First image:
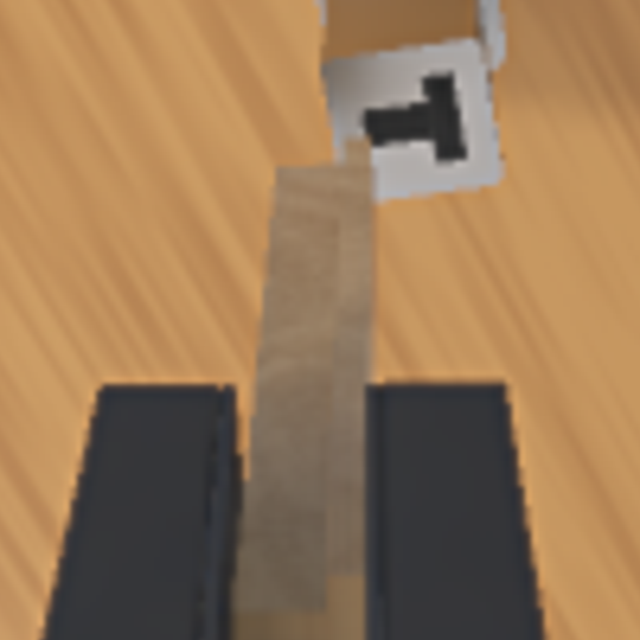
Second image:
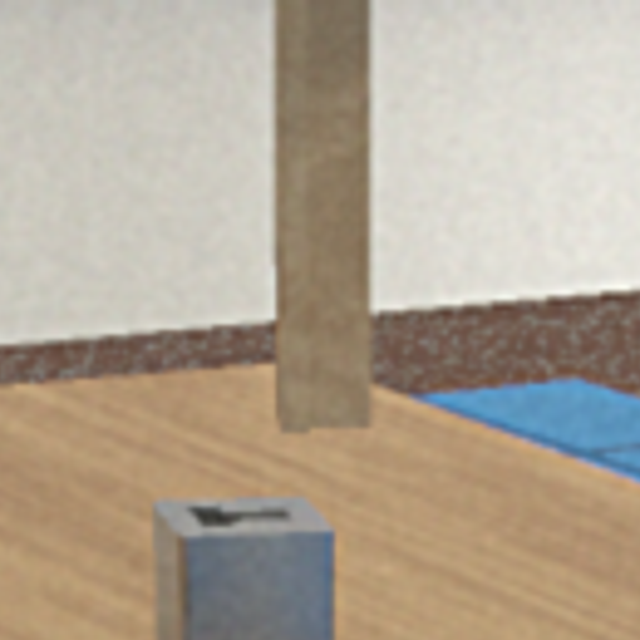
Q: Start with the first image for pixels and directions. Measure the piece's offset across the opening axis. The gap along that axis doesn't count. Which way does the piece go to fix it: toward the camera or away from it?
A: Toward the camera, 1.7 mm.
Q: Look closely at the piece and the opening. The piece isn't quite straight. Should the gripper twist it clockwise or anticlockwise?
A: anticlockwise
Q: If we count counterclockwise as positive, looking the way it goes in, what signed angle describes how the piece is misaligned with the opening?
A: -7.7°
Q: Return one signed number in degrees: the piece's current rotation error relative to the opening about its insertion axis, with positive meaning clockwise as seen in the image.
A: 7.7
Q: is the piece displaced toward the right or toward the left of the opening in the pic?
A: toward the left
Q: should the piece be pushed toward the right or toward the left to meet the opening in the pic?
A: toward the right
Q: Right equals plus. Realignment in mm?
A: 8.5 mm
